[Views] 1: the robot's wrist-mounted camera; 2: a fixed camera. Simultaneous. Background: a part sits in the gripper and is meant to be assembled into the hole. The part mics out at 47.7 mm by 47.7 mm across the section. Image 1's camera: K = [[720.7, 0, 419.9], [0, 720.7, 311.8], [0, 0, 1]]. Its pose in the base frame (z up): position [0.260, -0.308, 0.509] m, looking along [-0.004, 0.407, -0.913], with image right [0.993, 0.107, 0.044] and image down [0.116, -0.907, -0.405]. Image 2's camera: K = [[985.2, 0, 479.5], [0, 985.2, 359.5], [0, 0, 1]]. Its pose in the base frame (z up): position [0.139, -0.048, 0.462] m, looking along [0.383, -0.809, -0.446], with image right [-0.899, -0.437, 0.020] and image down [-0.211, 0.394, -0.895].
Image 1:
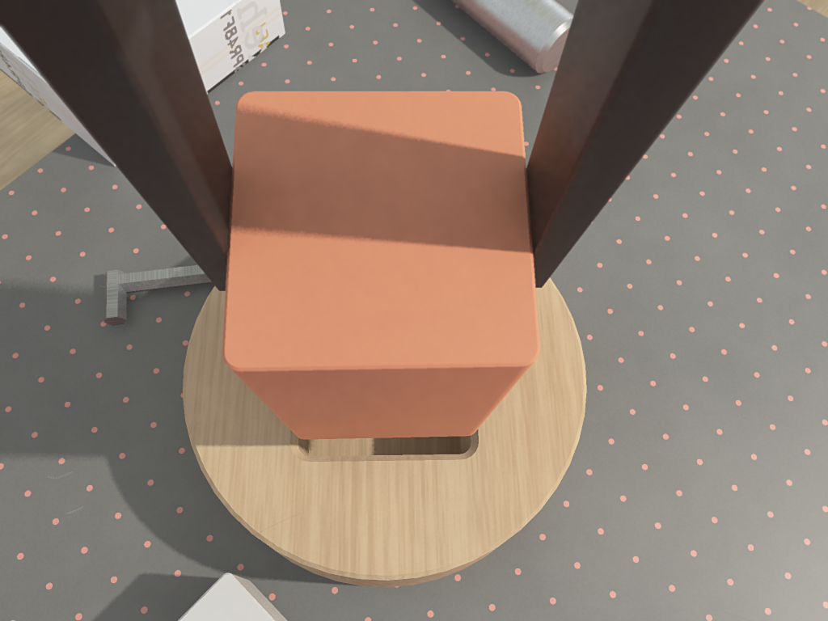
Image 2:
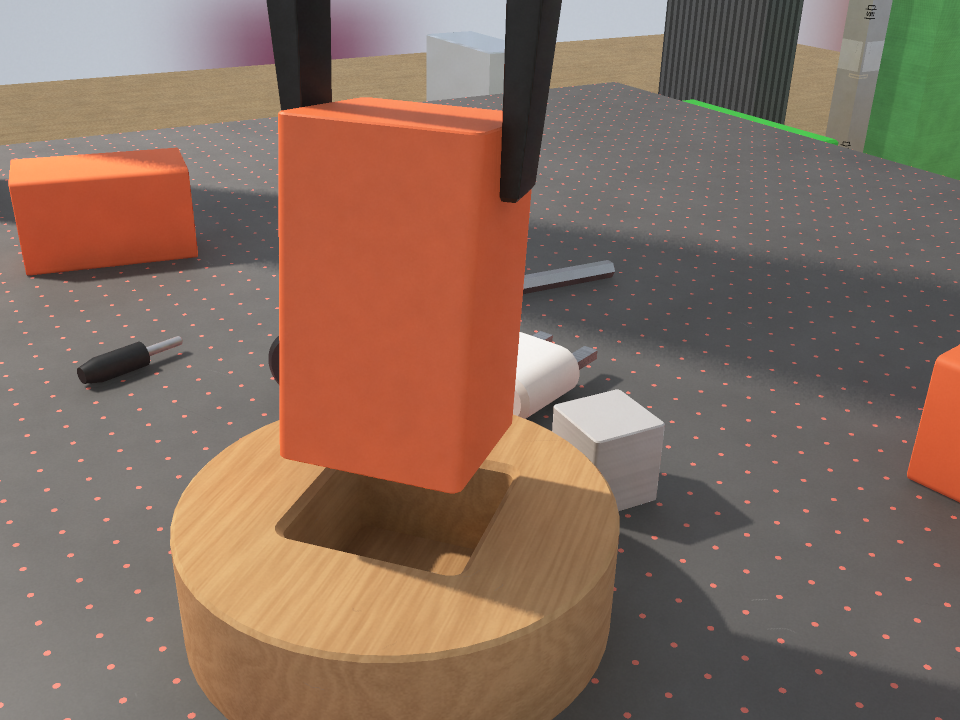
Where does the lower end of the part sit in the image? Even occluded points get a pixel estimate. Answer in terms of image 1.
(385, 348)

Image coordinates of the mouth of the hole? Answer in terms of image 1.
(384, 370)

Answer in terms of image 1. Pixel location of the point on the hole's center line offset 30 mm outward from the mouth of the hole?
(384, 331)

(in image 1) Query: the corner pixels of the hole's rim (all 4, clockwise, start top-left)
(304, 295), (464, 294), (472, 452), (296, 454)

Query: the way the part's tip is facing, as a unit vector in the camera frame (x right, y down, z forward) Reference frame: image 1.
[-0.04, 0.29, 0.96]

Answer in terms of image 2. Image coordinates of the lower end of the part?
(402, 438)

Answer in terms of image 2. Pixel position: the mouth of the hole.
(403, 498)

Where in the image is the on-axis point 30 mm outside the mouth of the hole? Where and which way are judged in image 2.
(401, 401)

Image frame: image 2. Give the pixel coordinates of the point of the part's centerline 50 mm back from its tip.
(409, 251)

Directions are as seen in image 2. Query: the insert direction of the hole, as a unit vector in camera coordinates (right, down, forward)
[-0.02, 0.89, 0.45]

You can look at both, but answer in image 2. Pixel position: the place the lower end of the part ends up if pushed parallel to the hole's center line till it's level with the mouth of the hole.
(403, 498)

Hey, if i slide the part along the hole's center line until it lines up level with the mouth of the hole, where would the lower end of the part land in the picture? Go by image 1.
(385, 371)

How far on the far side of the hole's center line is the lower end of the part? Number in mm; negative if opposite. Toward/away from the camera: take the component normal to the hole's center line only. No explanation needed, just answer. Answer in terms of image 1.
-0.2

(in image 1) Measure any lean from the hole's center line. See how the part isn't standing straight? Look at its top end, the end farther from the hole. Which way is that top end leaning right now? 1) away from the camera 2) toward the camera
2

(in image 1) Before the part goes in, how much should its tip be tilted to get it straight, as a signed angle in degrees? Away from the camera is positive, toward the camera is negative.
-7°

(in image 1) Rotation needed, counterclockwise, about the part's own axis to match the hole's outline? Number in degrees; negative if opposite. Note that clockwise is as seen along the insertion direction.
0
